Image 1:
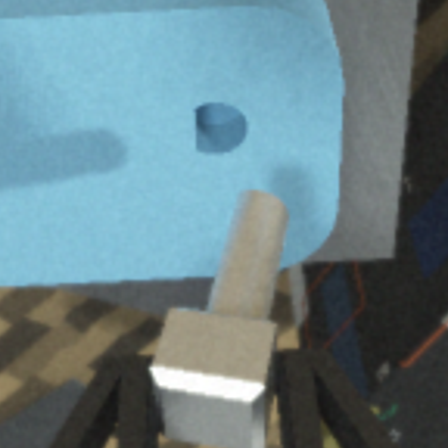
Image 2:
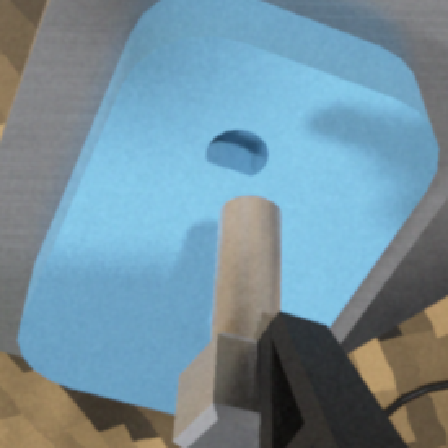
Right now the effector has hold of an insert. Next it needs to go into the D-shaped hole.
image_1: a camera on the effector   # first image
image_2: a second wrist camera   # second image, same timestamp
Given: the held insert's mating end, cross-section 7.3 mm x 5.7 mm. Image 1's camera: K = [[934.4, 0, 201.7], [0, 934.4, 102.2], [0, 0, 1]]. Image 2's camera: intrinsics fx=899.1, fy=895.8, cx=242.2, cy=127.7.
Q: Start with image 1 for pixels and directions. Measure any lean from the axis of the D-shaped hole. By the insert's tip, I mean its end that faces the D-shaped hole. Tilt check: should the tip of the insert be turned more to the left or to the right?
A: left
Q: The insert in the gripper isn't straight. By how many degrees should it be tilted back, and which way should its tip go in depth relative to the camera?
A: 1.7°, tip away from the camera
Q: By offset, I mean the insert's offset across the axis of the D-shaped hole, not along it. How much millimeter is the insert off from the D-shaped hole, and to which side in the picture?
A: 4.3 mm to the right
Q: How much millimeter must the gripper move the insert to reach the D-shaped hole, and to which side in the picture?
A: 4.3 mm to the left
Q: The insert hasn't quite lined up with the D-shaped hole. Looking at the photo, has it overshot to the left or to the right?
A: It has overshot to the right.
